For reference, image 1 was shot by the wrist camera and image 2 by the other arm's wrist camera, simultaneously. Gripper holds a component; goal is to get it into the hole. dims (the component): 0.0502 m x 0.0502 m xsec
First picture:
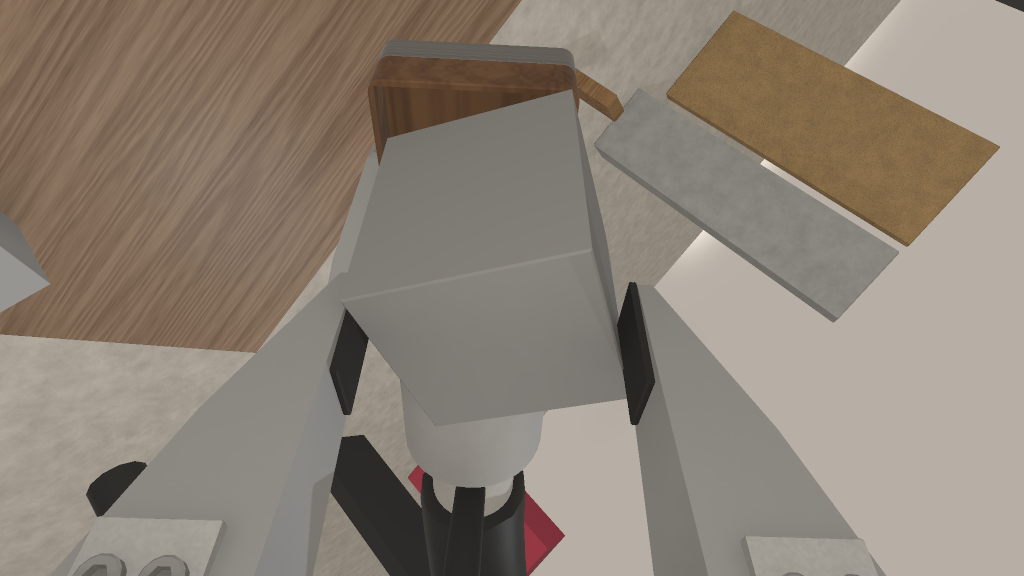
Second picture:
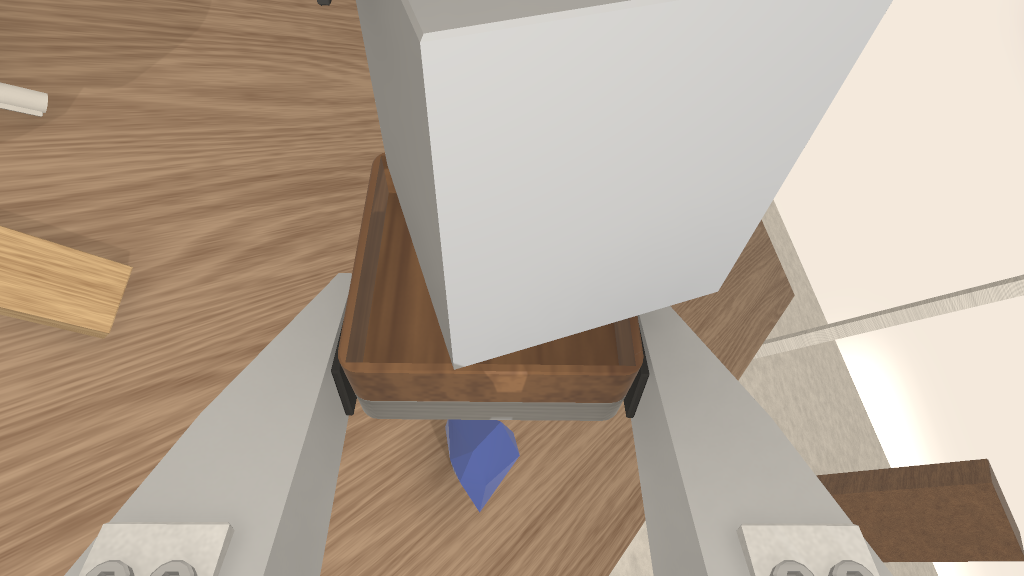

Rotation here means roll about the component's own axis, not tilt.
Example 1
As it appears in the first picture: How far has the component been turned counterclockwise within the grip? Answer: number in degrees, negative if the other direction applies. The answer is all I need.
19
